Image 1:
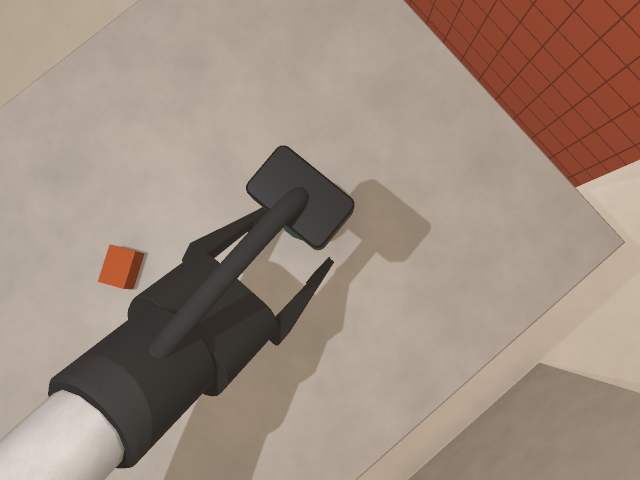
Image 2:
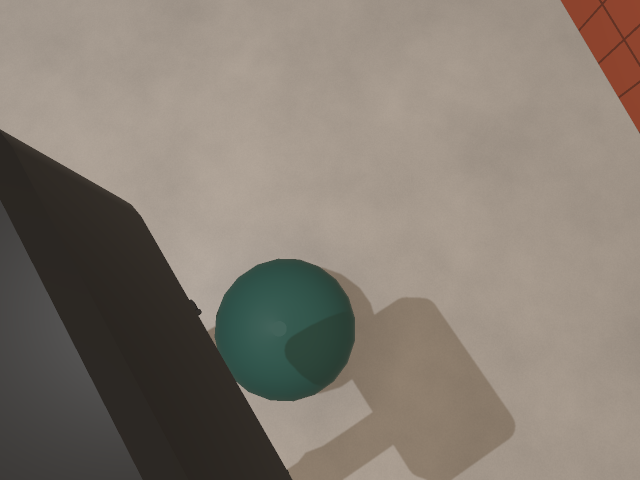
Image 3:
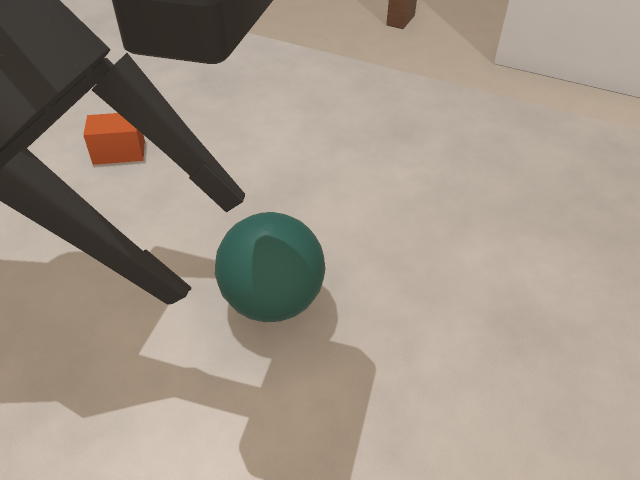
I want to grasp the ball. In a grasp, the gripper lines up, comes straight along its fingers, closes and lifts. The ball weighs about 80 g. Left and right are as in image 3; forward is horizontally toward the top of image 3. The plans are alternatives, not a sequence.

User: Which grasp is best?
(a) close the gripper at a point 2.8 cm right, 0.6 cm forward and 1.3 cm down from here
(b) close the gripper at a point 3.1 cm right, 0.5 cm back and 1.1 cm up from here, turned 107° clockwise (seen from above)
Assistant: (a)
